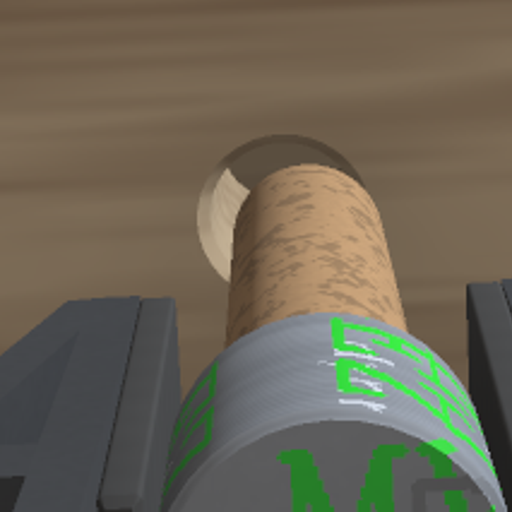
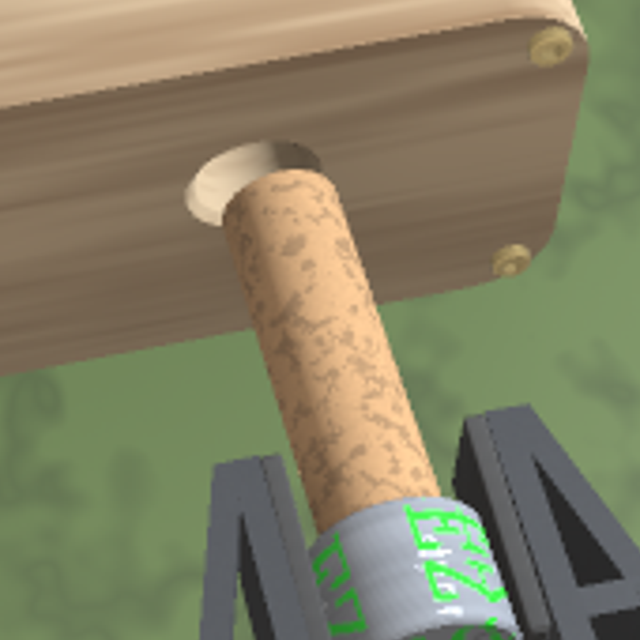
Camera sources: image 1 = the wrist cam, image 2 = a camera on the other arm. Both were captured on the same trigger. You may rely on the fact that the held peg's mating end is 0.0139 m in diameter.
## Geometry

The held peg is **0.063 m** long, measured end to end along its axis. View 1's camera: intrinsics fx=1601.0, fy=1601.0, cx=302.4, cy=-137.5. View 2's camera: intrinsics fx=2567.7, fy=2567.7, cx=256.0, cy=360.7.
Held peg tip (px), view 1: [308, 238]
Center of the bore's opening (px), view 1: [284, 218]
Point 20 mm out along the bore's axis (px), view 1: [284, 303]
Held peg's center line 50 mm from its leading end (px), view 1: [328, 484]
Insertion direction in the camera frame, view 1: [-0.01, -0.13, 0.99]
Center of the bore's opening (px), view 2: [254, 184]
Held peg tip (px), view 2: [279, 209]
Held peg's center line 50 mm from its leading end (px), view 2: [396, 568]
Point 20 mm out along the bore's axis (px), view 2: [295, 325]
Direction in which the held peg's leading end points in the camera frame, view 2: [-0.24, -0.79, 0.56]
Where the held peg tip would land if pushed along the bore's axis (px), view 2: [272, 185]
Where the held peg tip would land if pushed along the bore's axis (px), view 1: [307, 225]
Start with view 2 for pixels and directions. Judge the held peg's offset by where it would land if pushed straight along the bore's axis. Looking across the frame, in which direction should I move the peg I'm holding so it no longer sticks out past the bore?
To the left.
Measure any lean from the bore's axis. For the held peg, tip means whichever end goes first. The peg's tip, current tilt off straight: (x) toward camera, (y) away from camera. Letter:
y
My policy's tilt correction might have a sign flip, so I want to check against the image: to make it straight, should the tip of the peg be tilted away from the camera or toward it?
The tip should be tilted toward the camera.
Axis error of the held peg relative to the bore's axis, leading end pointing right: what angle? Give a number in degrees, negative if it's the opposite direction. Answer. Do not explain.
-1
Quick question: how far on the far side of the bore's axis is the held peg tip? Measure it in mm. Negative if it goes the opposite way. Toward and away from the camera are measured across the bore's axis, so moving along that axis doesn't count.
1.1
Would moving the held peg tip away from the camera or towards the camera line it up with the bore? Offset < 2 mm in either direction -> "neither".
neither
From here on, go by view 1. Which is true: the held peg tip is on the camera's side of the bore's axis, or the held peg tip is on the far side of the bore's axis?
Far side
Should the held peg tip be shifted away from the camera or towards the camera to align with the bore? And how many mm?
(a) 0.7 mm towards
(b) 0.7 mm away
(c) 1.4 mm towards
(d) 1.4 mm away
a
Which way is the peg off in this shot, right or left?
It's off to the right.
